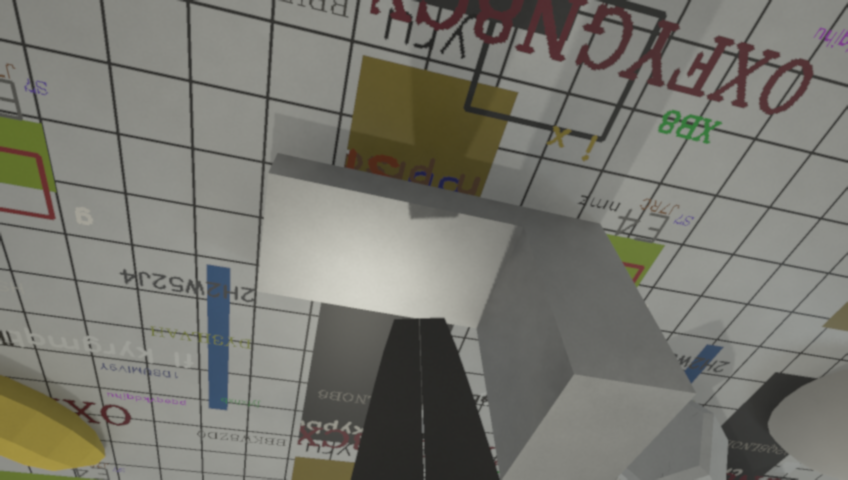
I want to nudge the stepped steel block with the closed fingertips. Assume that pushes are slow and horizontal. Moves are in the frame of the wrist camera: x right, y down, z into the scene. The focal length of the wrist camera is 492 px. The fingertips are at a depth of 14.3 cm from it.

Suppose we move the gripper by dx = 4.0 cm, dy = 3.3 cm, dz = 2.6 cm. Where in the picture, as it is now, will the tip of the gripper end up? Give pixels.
[538, 415]

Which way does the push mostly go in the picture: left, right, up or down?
right

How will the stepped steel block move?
It slides, and turns counterclockwise by about 30° (seen from above).
